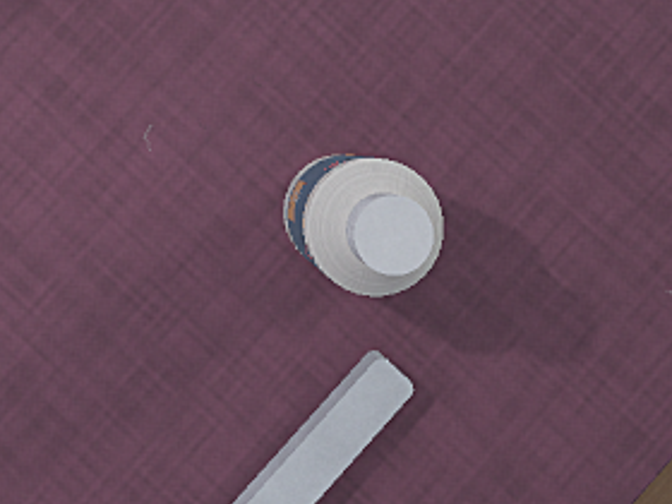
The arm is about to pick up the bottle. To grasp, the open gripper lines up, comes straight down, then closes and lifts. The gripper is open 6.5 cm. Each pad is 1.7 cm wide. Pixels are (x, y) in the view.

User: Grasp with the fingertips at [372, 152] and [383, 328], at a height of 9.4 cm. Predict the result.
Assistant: It's held firmly, and lifts cleanly.
